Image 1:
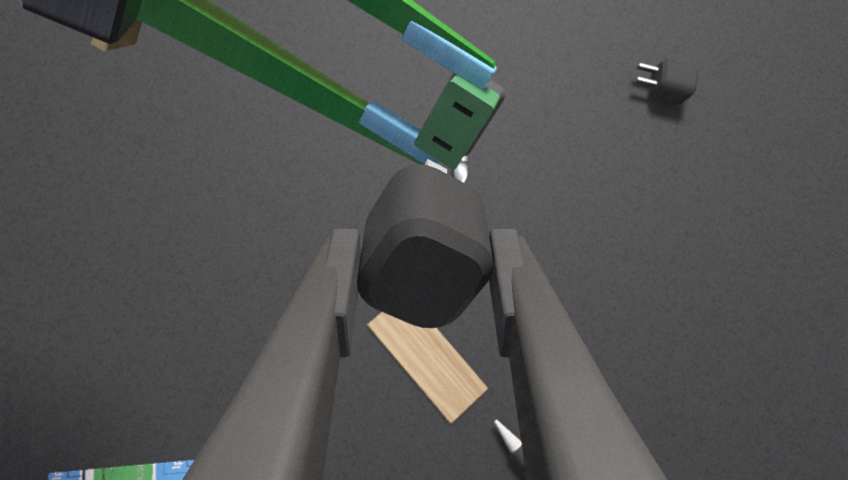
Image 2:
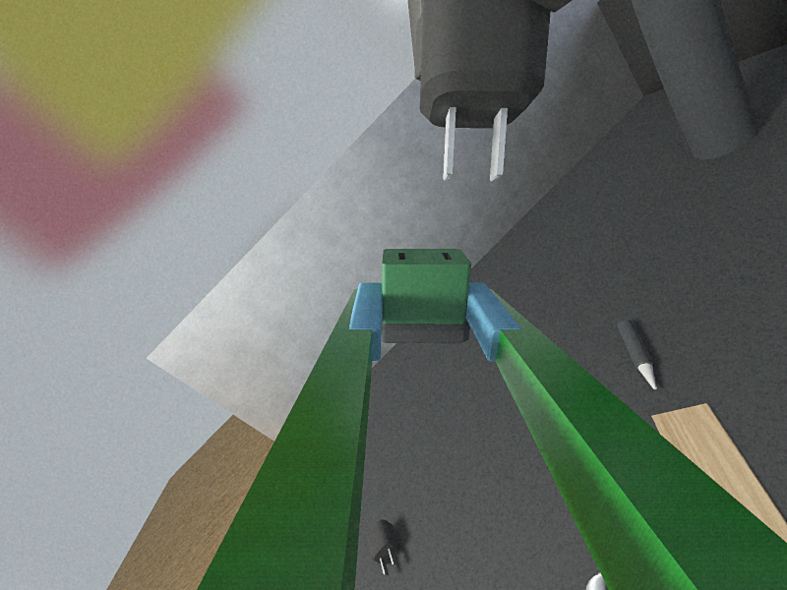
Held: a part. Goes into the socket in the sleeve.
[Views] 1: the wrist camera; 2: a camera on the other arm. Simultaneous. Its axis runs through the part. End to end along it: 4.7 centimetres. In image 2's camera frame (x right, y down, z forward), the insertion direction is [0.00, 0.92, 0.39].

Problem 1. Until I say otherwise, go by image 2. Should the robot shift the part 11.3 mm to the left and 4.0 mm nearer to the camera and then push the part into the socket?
No. Swing the part's rear end 16° nearer to the camera, pivoting on its tip. Then make that move, and push it straight in.
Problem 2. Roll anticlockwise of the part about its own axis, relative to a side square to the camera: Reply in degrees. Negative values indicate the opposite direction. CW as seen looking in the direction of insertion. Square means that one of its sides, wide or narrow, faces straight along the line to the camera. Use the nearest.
12
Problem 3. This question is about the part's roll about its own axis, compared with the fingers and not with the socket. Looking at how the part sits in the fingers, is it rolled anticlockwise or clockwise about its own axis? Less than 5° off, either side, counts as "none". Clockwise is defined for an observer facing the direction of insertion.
clockwise
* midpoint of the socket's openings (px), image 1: (452, 126)
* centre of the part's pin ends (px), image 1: (424, 182)
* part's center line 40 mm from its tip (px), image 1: (424, 266)
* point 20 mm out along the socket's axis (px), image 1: (439, 145)
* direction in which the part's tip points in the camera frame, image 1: [0.00, -0.57, 0.82]
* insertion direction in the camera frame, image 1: [0.22, -0.42, 0.88]
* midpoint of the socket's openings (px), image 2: (424, 256)
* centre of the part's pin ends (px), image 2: (471, 178)
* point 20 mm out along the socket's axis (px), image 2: (427, 181)
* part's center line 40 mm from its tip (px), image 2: (481, 10)
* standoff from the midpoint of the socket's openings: 20.6 mm
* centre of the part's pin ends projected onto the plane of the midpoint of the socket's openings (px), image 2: (464, 254)
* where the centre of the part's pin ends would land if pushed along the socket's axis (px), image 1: (439, 160)
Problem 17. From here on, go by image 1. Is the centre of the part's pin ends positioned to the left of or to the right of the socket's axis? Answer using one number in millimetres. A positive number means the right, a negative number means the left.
-4.1
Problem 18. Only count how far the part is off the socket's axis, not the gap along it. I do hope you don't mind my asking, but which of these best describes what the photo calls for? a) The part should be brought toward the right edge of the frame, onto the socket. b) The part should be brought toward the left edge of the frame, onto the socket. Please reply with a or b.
a
